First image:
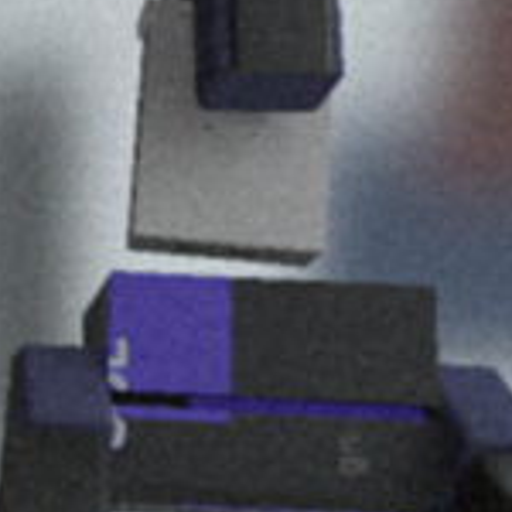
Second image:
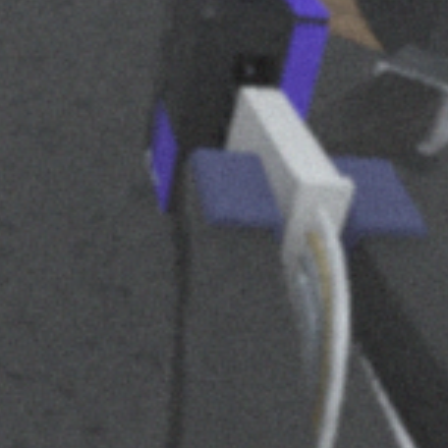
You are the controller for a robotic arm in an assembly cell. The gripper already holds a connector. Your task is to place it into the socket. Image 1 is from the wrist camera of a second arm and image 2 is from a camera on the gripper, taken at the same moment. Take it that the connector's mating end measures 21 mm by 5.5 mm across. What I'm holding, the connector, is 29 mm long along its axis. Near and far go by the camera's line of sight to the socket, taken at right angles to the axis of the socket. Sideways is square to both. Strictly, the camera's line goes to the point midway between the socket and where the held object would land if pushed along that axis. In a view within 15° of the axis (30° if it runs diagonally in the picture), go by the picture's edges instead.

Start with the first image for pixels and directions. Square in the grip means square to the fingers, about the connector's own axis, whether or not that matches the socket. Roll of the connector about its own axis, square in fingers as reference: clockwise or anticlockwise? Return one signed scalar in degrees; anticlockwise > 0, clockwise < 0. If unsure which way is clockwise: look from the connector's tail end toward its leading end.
-2.4
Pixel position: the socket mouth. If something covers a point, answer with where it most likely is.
(246, 301)
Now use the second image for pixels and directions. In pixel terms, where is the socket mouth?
(242, 122)
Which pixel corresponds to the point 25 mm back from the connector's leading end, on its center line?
(292, 249)
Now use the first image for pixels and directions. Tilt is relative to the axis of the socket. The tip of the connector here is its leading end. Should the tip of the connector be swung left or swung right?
It should be swung right.
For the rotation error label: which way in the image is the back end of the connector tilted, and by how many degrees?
Right, 3.2°
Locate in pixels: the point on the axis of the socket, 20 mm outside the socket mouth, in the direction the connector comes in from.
(245, 133)
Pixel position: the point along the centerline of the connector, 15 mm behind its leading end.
(229, 129)
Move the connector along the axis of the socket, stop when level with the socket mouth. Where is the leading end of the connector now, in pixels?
(222, 301)
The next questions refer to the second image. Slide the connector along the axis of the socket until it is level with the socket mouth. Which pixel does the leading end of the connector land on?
(234, 136)
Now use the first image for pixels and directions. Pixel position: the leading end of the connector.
(222, 252)
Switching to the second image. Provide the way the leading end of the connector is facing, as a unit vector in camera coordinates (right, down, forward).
[-0.02, -0.50, 0.86]
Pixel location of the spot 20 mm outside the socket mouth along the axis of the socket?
(276, 195)
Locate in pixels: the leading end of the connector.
(243, 156)
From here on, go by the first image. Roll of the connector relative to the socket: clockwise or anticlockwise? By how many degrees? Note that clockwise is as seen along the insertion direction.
clockwise, 2.5°
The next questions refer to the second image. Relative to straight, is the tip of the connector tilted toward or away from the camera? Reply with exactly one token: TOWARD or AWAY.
AWAY
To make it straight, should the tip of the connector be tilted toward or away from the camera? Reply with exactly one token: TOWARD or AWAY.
TOWARD
